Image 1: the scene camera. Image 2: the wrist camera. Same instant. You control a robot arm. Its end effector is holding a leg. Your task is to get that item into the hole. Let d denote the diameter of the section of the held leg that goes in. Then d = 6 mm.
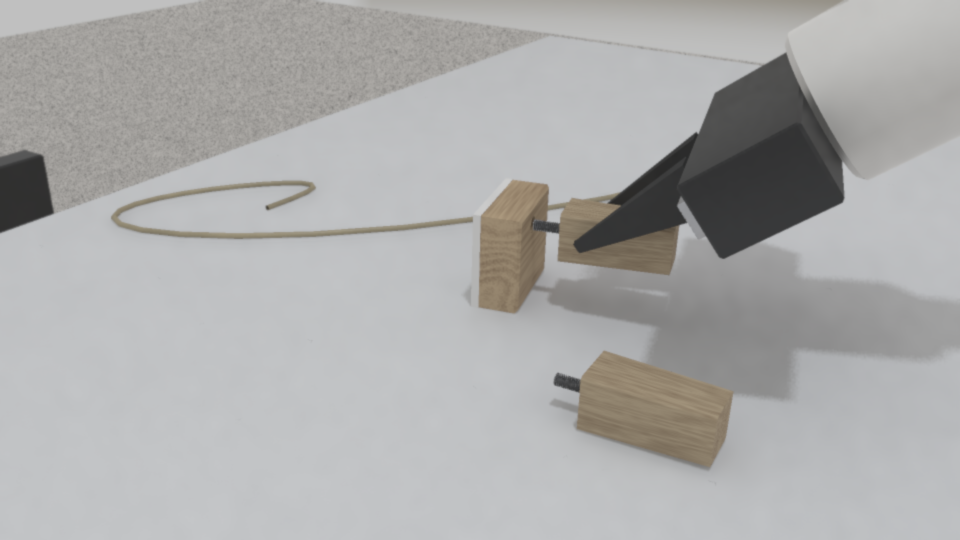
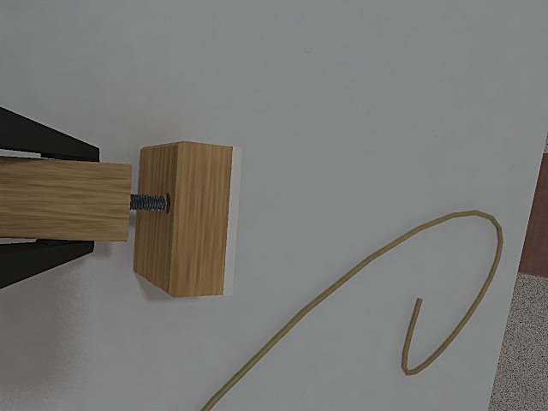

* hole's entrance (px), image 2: [166, 203]
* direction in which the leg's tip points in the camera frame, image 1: [-0.95, -0.15, 0.27]
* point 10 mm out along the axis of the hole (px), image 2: [139, 202]
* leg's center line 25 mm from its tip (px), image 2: [94, 200]
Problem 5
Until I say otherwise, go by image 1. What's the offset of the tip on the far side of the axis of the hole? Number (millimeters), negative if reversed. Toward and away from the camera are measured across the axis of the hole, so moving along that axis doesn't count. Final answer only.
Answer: 0
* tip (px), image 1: [534, 224]
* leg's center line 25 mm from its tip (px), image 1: [582, 231]
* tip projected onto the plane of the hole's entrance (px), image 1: [532, 224]
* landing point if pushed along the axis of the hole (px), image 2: [166, 203]
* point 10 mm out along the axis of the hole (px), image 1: [551, 227]
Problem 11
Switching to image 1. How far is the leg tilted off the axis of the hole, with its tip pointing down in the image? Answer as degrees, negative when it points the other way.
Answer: 0.0
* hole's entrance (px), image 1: [532, 224]
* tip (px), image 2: [164, 203]
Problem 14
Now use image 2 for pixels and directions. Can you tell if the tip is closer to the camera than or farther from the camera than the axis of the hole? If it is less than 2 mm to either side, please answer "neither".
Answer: neither
